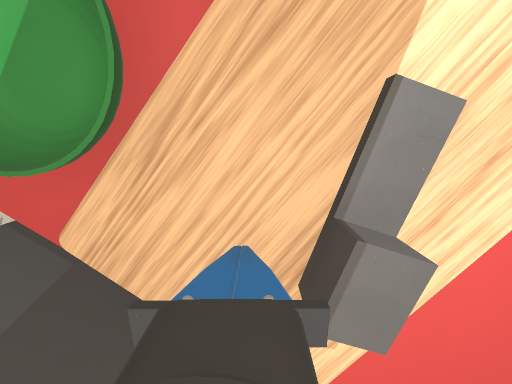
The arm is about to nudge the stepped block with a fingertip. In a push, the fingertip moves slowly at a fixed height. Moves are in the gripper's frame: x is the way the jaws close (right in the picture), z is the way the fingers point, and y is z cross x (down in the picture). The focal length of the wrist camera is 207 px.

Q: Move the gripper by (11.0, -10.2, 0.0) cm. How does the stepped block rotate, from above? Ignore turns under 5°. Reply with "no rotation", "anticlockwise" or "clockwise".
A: clockwise
